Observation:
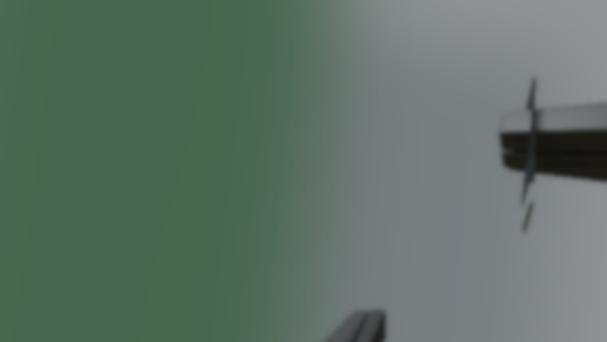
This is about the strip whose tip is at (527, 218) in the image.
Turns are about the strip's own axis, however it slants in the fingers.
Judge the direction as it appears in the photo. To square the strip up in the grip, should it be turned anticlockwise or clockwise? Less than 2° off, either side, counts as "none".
anticlockwise

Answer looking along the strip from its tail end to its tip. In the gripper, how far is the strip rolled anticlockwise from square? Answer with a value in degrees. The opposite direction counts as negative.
12
